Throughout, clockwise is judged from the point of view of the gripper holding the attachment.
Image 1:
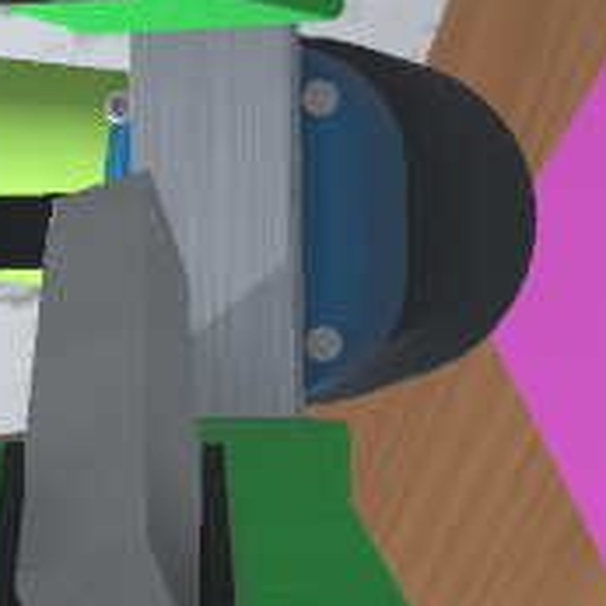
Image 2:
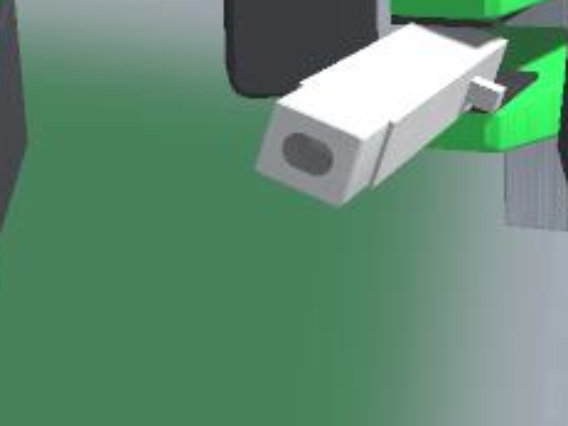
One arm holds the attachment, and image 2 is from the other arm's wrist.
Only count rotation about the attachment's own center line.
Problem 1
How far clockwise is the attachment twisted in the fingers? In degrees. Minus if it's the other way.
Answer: -19

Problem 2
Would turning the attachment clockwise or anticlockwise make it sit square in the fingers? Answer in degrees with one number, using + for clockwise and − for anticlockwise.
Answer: 19
